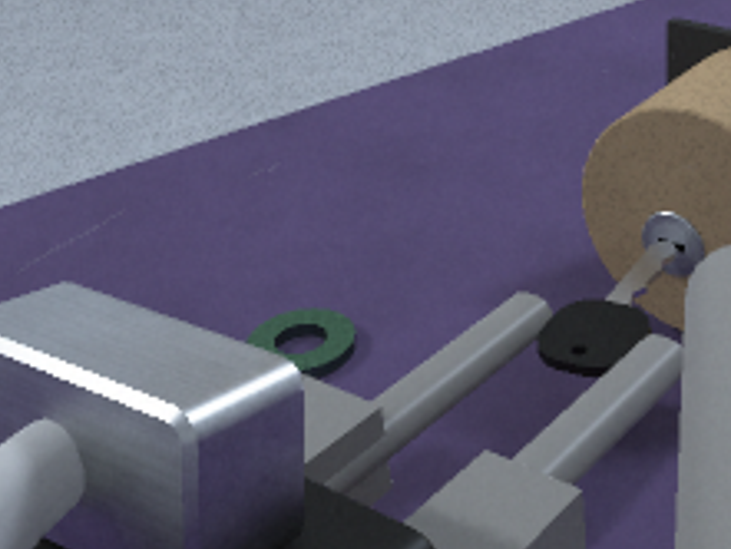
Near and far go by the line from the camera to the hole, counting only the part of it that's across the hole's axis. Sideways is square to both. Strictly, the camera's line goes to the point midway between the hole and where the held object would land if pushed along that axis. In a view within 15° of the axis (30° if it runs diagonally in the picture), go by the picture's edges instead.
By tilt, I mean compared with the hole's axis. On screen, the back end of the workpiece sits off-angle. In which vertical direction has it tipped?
Down

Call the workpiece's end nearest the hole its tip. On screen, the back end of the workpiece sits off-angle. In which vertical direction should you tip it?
Up

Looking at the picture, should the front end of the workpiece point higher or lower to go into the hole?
lower
